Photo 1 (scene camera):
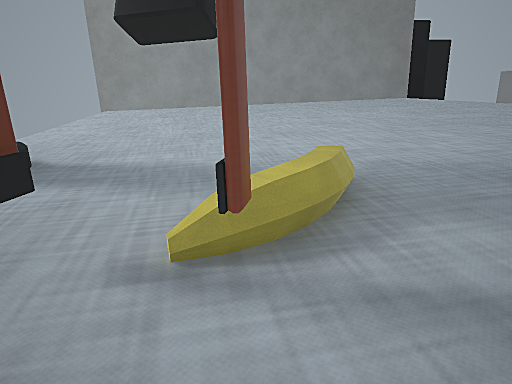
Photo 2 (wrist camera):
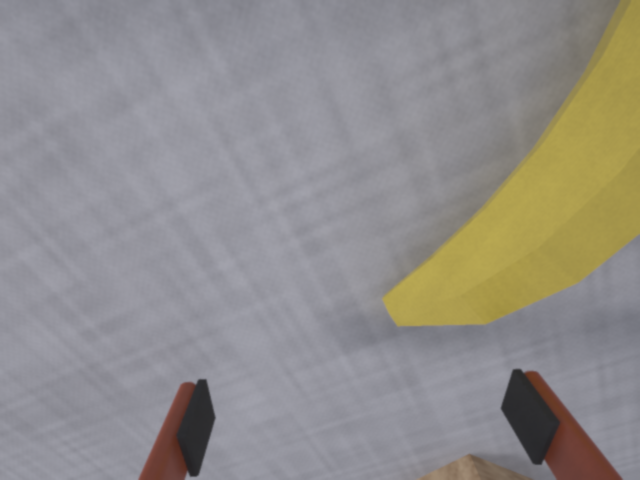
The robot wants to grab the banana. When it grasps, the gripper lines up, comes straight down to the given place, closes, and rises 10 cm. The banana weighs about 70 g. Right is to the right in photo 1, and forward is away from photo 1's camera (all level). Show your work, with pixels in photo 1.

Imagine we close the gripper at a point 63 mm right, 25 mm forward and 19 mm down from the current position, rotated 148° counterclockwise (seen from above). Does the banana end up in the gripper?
Open fingertips: (231, 202) and (381, 248)
Their height above the table: 7 mm
Way in: clear.
The fingers overlap it by 19 mm from their tips.
Width at the pads: 30 mm
Once gripped, the pads press on it head-on.
Weight: about 70 g
Center of mass: (303, 184), 35 mm horizontally from the middle of where it's gripped
The pads can hold that.
Answer: Yes.
